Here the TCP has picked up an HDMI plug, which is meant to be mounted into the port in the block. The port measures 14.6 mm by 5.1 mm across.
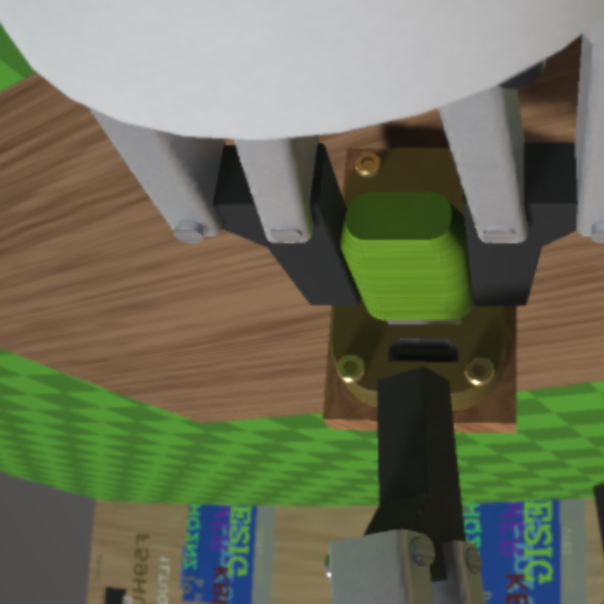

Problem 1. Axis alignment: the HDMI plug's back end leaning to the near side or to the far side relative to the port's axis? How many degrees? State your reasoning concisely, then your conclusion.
If it were straight, the HDMI plug would be seen about 21° from end-on
It's seen about 23° from end-on
Its back end leans 23 - 21 = 2° to the far side, so its tip points to the near side
=> Far side, 2 degrees

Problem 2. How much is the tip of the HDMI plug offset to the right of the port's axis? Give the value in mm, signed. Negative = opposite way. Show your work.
Tip at x=425, y=313, port at x=423, y=350
Gap along the axis ≈ 17.5 mm
Pushed straight in, it lands at x=431, y=342
Its miss has a component of 9.3 px right
Scale that way ≈ 4.76 px/mm
Offset = 9.3 / 4.76 = 2.0 mm
=> +2.0

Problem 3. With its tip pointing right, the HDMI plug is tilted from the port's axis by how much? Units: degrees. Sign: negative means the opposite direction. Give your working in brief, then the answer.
Tip at x=425, y=313
30 mm back along its center line: x=405, y=243
If it were straight, that would be at x=412, y=248
The difference has a component of 5.1 px left
At about 6.24 px/mm, that's 5.1 / 6.24 = 0.8 mm
Its back end leans asin(0.8 / 30) = 2° that way, so its tip points right
=> +2

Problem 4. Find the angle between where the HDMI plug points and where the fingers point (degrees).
1 degree

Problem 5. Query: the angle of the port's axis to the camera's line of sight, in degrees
19 degrees

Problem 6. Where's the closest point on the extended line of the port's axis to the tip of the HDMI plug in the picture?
x=416, y=321
